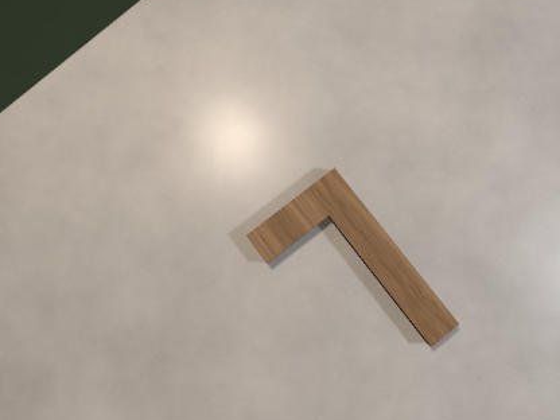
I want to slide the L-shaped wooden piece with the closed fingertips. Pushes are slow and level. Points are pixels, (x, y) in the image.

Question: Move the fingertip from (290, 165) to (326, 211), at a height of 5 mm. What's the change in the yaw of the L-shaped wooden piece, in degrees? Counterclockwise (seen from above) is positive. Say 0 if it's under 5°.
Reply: 0
